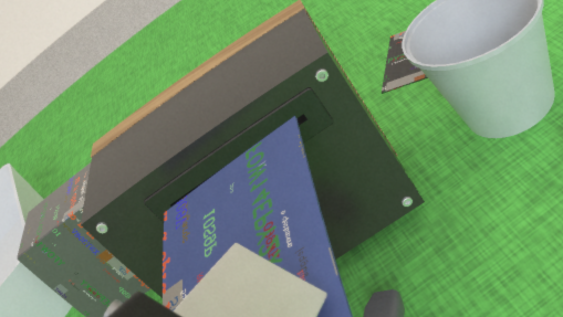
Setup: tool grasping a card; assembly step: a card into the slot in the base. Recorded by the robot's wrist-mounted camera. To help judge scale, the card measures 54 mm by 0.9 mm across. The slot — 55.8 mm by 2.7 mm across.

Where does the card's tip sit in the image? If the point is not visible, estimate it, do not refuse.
(227, 166)
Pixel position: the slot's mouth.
(236, 162)
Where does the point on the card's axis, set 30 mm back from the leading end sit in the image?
(232, 227)
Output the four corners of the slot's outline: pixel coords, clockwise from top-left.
(169, 205), (303, 113), (307, 119), (174, 210)
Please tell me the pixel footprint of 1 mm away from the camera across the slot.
2.6
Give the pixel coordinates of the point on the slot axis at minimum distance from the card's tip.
(240, 181)
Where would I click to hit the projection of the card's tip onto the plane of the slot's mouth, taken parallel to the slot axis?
(224, 147)
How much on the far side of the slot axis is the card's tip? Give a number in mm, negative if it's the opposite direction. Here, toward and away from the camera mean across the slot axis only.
-6
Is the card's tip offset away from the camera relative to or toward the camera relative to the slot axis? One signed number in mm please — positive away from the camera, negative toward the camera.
-6
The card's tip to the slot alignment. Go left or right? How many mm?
right, 3 mm
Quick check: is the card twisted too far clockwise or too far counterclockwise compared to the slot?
counterclockwise
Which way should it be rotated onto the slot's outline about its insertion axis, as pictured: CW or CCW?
CW
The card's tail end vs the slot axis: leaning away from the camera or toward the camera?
away
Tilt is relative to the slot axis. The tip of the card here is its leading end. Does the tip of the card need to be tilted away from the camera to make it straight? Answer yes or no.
yes
